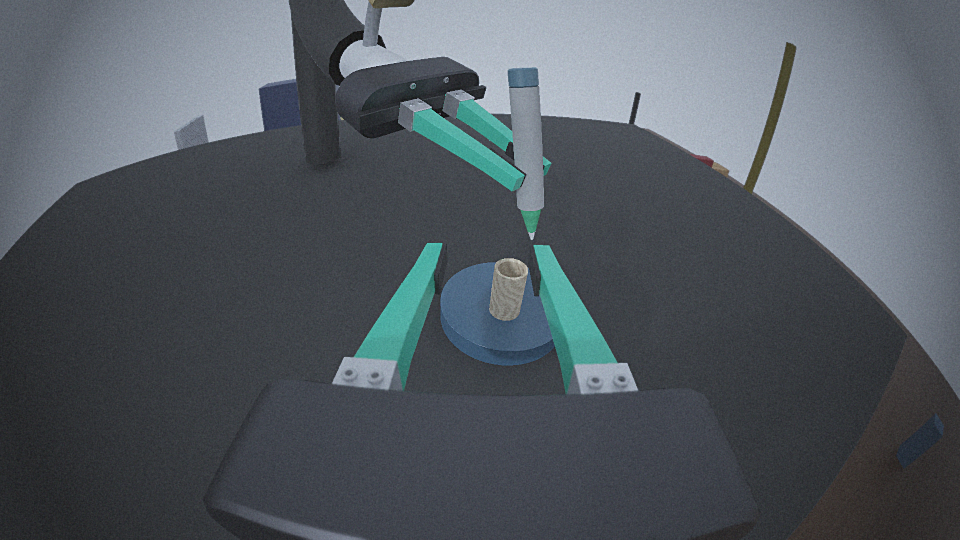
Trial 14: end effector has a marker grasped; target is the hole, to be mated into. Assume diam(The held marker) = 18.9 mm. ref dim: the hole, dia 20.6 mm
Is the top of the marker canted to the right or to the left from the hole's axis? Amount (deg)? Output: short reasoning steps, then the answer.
Bottom at (531, 239)
50 mm back along its center line: (529, 174)
If it were straight, that would be at (543, 176)
The difference has a component of 13.9 px to the left
At about 1.5 px/mm, that's 13.9 / 1.5 = 9.3 mm
Its top leans asin(9.3 / 50) = 11° that way, so its bottom points to the right
So: 11° left
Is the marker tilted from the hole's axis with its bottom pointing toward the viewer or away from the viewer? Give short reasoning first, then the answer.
Bottom at (531, 239)
50 mm back along its center line: (529, 174)
If it were straight, that would be at (543, 176)
The difference has a component of 1.1 px away from the viewer
At about 0.54 px/mm, that's 1.1 / 0.54 = 2.0 mm
Its top leans asin(2.0 / 50) = 2° that way, so its bottom points toward the viewer
So: Toward
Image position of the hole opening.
(511, 268)
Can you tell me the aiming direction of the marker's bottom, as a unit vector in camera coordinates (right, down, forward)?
[0.10, 0.83, 0.55]
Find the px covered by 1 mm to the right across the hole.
1.3
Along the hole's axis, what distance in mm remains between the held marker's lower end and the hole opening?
27.5 mm
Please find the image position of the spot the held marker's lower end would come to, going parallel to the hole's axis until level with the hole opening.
(526, 268)
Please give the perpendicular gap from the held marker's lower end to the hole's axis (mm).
11.7
